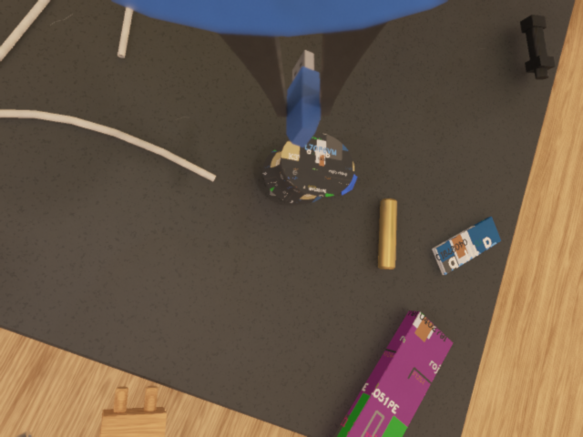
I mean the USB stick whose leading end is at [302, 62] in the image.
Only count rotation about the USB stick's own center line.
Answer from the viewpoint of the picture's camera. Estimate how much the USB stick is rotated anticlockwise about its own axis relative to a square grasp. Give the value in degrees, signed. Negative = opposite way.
-28
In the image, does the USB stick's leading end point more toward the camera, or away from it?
away
